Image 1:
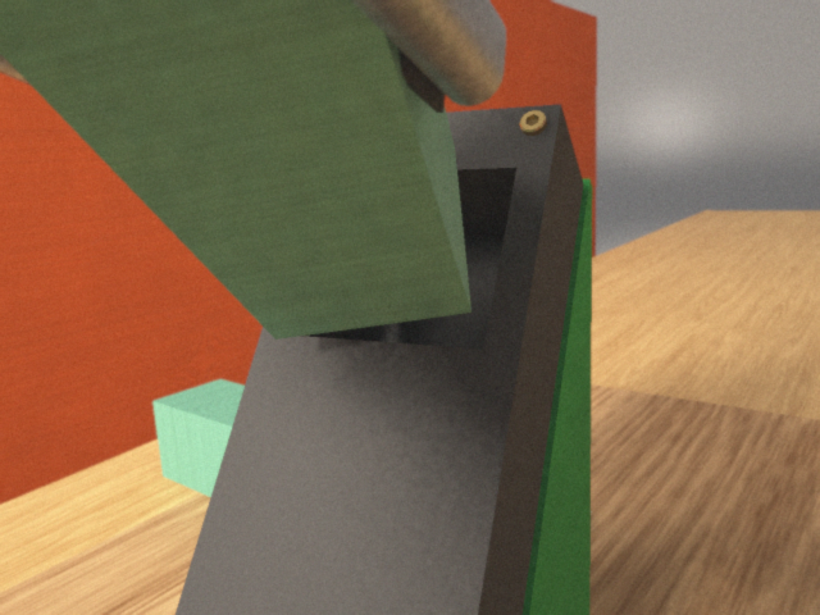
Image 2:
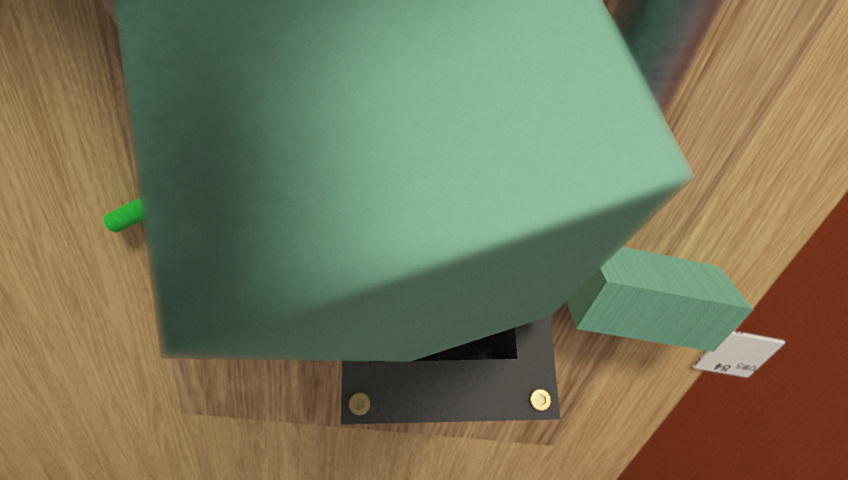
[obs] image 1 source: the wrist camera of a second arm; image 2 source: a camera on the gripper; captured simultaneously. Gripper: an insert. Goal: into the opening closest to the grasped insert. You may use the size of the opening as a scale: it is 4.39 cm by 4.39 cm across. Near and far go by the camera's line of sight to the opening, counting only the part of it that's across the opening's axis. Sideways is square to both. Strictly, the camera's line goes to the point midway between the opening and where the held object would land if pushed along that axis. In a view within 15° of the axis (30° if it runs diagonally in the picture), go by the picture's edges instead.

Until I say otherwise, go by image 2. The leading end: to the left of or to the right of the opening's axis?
Right

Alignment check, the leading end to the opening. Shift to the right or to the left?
Left

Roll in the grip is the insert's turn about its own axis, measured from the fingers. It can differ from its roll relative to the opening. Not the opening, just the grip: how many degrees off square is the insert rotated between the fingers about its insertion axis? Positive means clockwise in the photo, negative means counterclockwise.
-16°

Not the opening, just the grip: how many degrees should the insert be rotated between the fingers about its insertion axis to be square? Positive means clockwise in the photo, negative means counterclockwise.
16°

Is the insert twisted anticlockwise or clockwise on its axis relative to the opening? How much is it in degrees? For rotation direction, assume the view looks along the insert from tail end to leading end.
Anticlockwise, 16°

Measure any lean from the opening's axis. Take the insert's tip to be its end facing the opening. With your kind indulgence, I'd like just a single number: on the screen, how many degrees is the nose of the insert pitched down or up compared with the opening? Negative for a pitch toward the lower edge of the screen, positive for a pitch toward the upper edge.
+2°

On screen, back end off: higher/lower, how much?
Lower, 2°

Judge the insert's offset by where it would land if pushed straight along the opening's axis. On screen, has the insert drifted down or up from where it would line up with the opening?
Up

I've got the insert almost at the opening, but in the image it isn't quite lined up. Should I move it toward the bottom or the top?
bottom

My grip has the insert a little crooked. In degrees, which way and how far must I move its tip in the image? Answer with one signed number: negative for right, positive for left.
9°

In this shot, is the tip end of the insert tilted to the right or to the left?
It's tilted to the right.
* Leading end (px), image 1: (368, 239)
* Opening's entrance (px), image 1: (407, 252)
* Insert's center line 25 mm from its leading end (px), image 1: (333, 171)
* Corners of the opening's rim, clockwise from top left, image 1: (346, 173), (516, 167), (483, 349), (300, 336)
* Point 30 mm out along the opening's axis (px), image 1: (351, 177)
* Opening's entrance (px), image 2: (440, 287)
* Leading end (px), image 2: (456, 269)
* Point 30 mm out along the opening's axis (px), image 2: (444, 264)
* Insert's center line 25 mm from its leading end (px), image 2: (446, 249)
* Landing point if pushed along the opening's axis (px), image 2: (454, 277)
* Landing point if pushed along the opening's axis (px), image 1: (388, 263)

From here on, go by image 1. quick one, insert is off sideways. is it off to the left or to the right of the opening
to the left
